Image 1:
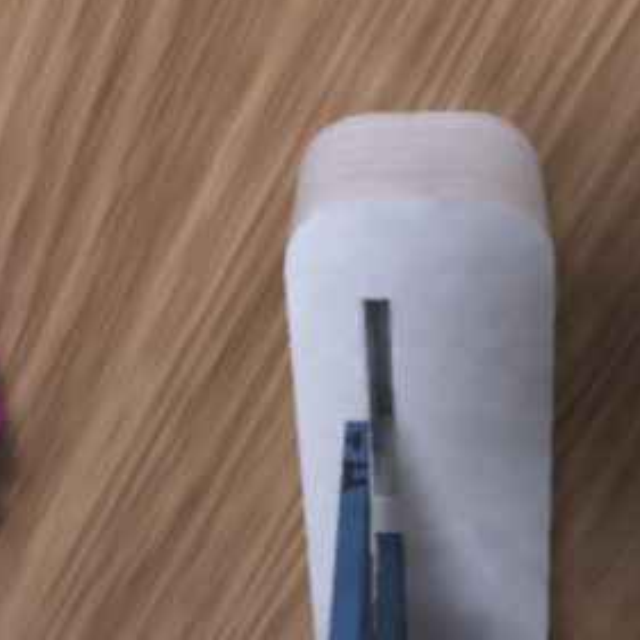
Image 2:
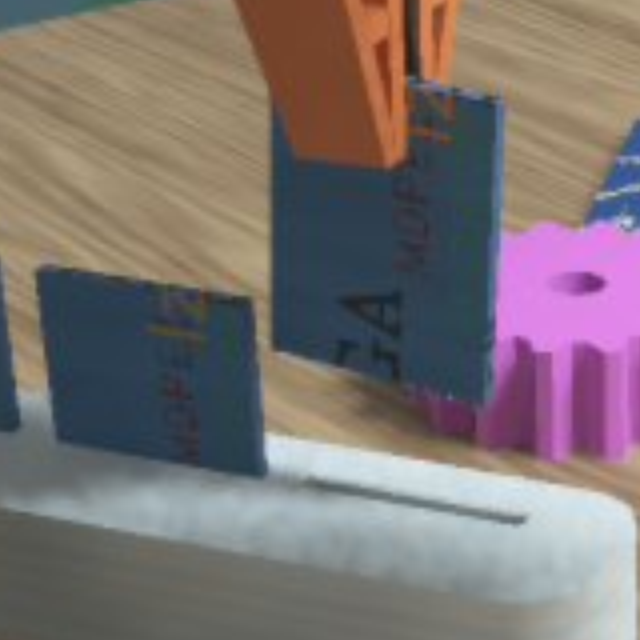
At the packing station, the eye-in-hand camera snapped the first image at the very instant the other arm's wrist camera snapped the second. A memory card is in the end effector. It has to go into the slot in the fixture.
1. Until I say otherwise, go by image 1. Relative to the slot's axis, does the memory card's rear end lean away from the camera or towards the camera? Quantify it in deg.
Towards, 5°
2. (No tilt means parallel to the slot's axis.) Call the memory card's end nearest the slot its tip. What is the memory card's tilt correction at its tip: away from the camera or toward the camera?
The tip needs 5° toward the camera.
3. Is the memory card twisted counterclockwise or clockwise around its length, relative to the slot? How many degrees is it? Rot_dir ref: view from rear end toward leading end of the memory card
Clockwise, 1°
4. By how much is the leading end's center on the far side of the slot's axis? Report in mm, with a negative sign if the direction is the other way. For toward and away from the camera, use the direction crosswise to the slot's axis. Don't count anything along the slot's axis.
4.1
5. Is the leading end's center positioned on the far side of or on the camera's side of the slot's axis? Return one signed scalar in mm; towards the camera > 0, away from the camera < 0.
-4.1
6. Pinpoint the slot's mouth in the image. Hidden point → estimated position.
(381, 404)
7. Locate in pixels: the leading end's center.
(359, 530)
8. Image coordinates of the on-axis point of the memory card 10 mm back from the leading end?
(355, 609)
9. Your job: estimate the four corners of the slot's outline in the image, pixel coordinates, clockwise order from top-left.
(363, 302), (389, 301), (397, 498), (374, 499)
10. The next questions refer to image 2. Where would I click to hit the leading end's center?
(380, 374)
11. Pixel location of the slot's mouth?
(415, 499)
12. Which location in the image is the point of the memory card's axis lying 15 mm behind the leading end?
(383, 238)
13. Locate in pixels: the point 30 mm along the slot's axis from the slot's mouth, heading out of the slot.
(400, 224)
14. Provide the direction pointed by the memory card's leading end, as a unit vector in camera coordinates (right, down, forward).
[-0.11, 0.83, 0.55]
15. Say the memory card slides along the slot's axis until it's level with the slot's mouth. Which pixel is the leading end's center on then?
(387, 485)
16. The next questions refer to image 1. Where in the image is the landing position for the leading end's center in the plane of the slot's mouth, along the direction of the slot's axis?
(365, 436)
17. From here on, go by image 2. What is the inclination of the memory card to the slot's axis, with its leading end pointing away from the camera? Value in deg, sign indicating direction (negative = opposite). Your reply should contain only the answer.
3
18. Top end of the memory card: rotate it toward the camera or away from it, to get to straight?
Away
